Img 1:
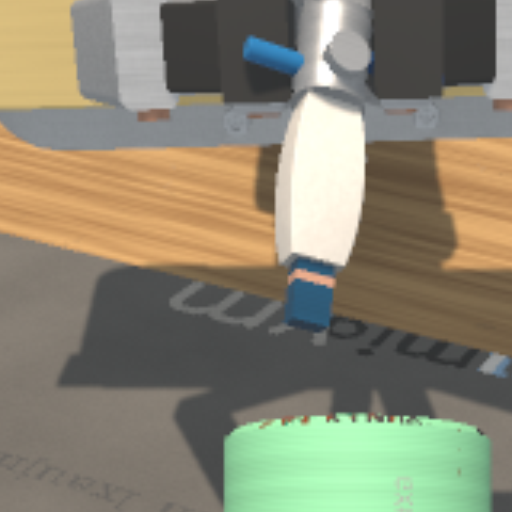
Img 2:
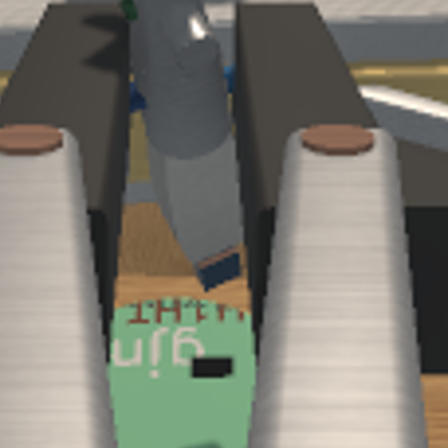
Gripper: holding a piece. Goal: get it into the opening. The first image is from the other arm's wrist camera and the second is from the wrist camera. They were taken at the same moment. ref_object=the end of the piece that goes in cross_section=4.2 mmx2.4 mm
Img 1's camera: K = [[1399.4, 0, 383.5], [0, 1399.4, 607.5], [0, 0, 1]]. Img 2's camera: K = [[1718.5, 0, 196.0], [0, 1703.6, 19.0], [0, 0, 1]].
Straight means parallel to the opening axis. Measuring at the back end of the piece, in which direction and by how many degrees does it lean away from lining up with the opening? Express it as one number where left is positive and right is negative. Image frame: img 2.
+5°
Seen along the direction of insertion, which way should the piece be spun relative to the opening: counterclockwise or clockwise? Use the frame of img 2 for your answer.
It should be spun clockwise.
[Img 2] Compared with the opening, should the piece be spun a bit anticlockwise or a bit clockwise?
clockwise
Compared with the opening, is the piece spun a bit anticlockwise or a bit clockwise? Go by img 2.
anticlockwise
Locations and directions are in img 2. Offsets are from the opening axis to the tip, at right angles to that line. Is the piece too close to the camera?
No.
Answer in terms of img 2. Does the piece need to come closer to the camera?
Yes.
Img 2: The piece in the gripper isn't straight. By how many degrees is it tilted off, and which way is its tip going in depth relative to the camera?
9°, tip away from the camera
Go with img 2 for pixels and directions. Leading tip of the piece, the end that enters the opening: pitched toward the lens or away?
Away
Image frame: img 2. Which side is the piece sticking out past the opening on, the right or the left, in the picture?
right
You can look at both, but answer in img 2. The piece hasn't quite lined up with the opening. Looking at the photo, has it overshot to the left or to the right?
It has overshot to the right.
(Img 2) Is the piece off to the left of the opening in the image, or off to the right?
It's off to the right.
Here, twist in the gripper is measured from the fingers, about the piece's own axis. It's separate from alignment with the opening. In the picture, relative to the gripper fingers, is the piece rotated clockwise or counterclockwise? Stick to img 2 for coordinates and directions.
It's rotated counterclockwise.
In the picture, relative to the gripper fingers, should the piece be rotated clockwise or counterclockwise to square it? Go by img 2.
It should be rotated clockwise.
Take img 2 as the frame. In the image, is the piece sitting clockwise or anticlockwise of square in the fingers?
anticlockwise
